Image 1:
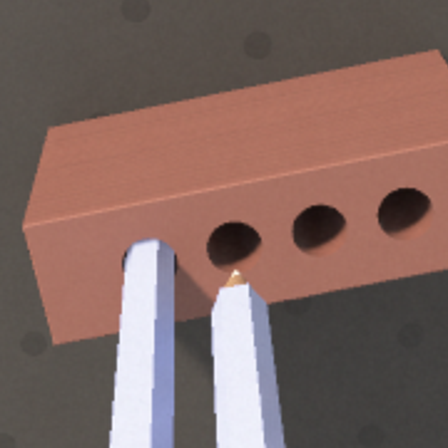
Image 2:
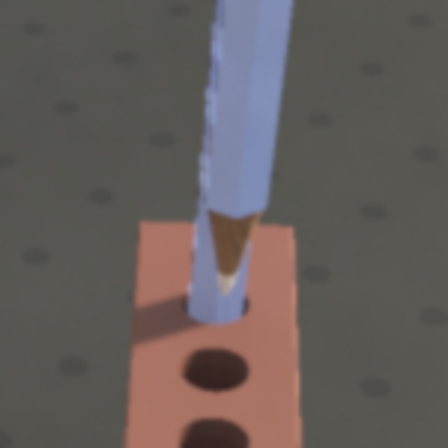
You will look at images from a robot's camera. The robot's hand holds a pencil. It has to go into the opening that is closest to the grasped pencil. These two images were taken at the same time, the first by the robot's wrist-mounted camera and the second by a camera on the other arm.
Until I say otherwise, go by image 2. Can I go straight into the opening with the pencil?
Yes. It's lined up and straight, so guide it straight in.
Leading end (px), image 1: (236, 273)
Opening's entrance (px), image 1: (234, 247)
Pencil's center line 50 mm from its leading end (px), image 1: (249, 432)
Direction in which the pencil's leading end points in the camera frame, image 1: [-0.01, -0.35, 0.94]
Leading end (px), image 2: (225, 293)
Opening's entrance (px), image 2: (214, 369)
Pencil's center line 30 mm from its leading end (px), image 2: (251, 56)
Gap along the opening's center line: 11.3 mm
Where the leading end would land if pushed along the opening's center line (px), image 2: (216, 369)
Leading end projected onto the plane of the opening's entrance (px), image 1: (233, 246)
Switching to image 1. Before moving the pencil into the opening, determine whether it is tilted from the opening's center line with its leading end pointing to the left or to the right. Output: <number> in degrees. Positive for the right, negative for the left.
0
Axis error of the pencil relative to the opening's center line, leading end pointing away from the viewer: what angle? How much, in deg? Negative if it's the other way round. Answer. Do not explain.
0
